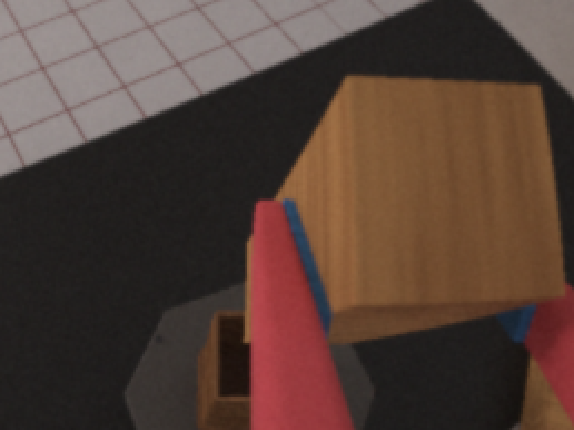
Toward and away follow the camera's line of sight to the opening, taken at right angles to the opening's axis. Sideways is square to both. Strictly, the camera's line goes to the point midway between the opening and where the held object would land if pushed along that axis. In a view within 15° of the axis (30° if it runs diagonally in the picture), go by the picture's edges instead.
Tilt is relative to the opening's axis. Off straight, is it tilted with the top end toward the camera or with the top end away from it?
Top toward
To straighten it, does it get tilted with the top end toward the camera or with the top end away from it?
Top away
